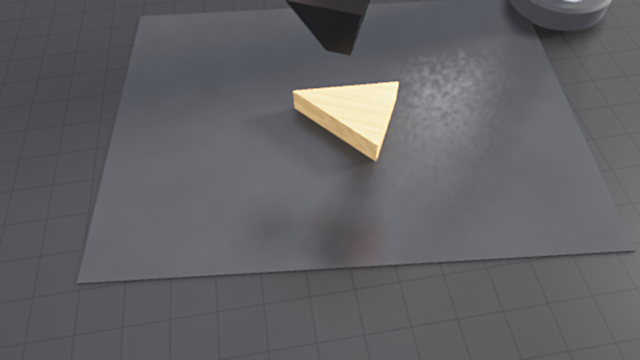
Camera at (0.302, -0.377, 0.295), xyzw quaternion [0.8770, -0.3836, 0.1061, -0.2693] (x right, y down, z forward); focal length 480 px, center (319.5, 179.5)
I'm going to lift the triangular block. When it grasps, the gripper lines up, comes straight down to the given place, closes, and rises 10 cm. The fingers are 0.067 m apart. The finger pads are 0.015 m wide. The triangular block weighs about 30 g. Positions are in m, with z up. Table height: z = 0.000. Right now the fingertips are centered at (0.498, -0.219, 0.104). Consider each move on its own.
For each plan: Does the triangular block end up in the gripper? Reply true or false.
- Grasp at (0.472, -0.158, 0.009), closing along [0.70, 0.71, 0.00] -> false
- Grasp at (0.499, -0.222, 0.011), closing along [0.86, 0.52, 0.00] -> true
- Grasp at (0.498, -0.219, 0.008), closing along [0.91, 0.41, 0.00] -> true
